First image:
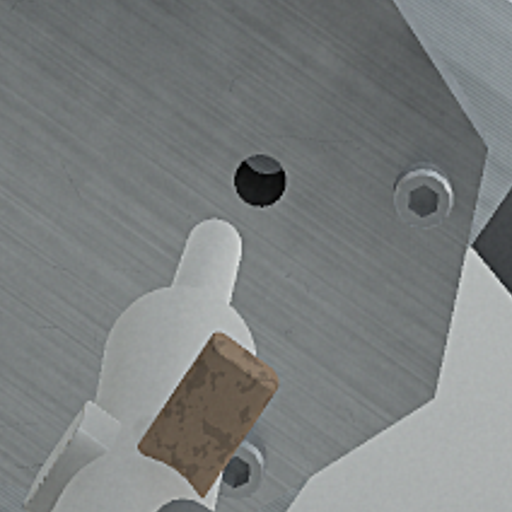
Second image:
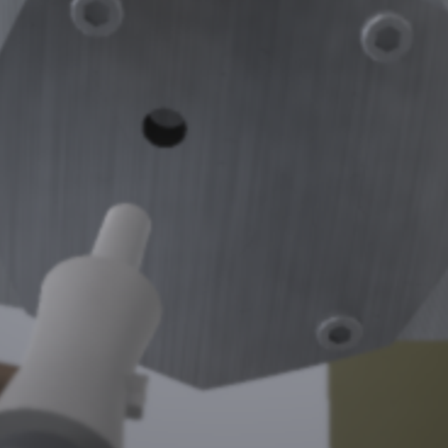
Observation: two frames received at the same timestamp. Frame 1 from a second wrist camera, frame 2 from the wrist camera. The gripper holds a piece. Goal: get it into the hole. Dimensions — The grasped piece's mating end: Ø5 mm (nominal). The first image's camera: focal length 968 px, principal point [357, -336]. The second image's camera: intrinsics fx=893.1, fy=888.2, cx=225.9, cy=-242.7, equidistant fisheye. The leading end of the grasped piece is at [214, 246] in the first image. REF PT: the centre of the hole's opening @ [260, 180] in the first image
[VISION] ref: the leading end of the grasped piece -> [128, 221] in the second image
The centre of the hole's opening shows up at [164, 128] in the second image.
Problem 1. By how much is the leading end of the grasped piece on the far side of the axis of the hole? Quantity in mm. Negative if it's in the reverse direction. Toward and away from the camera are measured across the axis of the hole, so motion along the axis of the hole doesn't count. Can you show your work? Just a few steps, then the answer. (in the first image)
The first image: tip at [214, 246], hole at [260, 180]
The second image: tip at [128, 221], hole at [164, 128]
Let g be the gap along the axis, d the offset away from the first image's camera, and s the offset to the right in the first image
s ≈ -2.8 mm
In the first image it looks 5.9 mm out along the axis: 0.48 g + 0.88 d + 0.02 s = 5.9
In the second image it looks 11.3 mm out along the axis: 0.41 g - 0.42 d - 0.81 s = 11.3
Solving: g = 18.6 mm, d = -3.4 mm
=> -3.4
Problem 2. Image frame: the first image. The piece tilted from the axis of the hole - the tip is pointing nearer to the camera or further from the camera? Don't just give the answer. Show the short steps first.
Tip at [214, 246]
20 mm back along its center line: [169, 402]
If it were straight, that would be at [167, 416]
The difference has a component of 14.0 px nearer to the camera
At about 14.29 px/mm, that's 14.0 / 14.29 = 1.0 mm
Its rear end leans asin(1.0 / 20) = 3° that way, so its tip points further from the camera
=> further
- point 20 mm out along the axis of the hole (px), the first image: [233, 299]
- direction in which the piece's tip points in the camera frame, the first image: [0.01, 0.05, 1.00]
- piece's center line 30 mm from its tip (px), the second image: [69, 395]
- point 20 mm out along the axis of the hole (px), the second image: [148, 200]
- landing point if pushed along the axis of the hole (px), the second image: [145, 152]
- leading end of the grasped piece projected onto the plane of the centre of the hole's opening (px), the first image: [242, 145]
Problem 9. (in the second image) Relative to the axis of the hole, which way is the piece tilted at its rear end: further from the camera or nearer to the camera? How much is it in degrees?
further, 2°
